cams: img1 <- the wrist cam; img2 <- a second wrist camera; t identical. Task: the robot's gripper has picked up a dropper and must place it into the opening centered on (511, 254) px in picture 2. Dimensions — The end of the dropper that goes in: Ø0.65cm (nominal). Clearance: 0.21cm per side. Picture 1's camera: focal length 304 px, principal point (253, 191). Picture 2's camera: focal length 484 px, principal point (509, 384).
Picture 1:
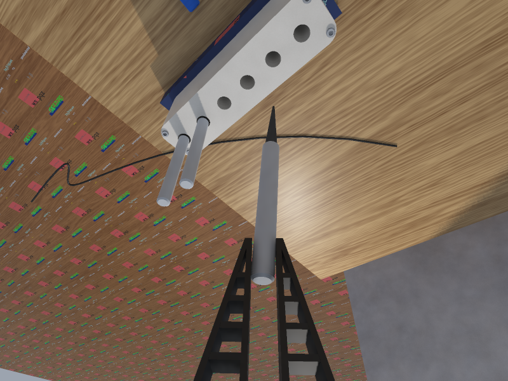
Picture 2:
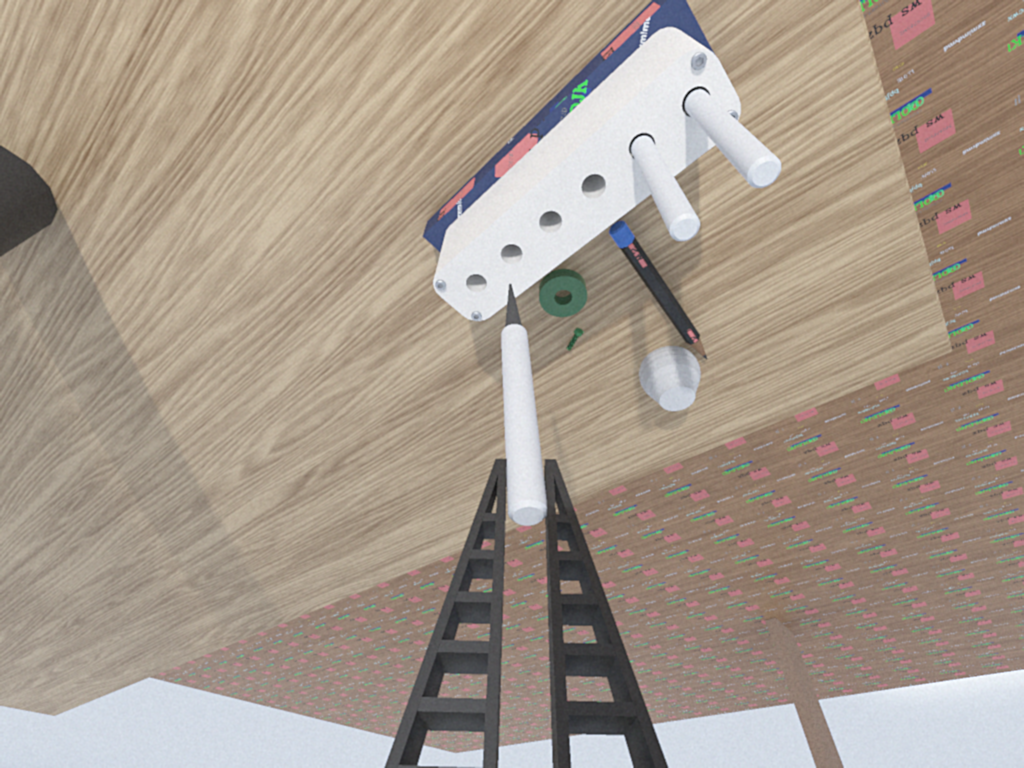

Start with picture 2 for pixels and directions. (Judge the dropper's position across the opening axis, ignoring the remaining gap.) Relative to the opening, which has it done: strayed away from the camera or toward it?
toward

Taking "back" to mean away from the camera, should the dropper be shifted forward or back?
back

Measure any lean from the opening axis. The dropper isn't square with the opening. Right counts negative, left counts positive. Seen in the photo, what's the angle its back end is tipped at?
-3°

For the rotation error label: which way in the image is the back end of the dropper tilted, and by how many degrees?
Right, 3°

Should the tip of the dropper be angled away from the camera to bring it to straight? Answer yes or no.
no

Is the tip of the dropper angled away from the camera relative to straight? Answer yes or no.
yes
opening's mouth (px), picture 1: (273, 59)
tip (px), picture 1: (273, 106)
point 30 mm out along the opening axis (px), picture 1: (274, 78)
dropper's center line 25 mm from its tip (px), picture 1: (271, 133)
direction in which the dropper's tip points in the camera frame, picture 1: [0.08, -0.75, 0.66]
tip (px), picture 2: (510, 284)
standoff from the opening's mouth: 44.9 mm
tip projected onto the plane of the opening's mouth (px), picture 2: (512, 232)
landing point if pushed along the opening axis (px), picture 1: (271, 75)
